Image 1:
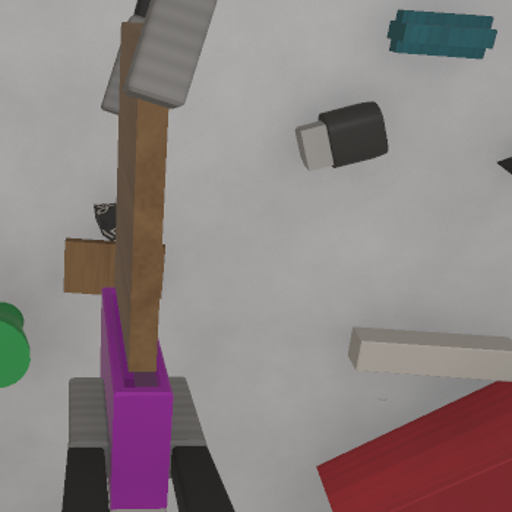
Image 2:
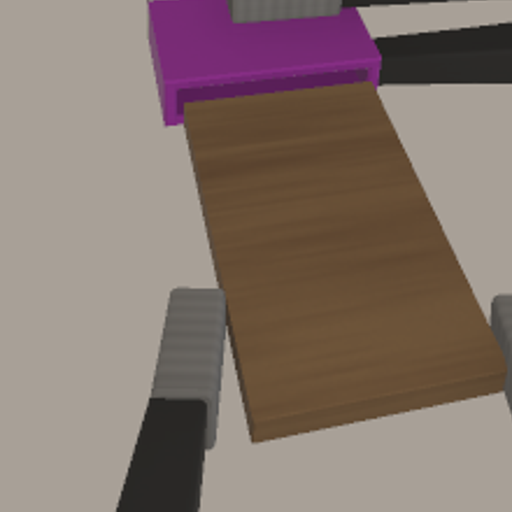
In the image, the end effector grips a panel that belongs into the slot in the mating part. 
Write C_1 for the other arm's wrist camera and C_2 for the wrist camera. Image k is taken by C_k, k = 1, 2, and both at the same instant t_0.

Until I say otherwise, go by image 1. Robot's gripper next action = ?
It's lined up and straight, so push it straight in.
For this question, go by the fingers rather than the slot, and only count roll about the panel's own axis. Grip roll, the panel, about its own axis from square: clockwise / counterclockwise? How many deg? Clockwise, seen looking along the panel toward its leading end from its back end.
1.2° clockwise
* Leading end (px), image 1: (132,322)
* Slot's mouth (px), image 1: (132,331)
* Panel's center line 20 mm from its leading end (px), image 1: (136,218)
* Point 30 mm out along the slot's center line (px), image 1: (137,173)
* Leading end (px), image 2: (278,101)
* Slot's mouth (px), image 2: (274,93)
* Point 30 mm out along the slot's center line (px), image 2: (324,239)
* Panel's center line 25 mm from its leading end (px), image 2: (320,222)
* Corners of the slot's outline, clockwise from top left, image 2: (177,91), (369,69), (366,94), (177,117)
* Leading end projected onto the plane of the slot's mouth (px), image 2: (276,93)
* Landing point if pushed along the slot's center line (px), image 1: (132,332)
